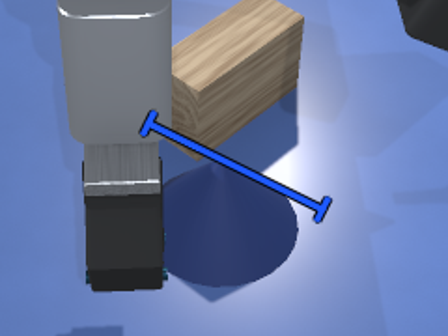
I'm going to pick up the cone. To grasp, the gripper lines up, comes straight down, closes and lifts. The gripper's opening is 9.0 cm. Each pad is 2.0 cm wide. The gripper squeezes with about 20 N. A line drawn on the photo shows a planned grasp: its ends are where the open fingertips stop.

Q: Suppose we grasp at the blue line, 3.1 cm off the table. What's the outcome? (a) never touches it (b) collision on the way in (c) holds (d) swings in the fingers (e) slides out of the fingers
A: e
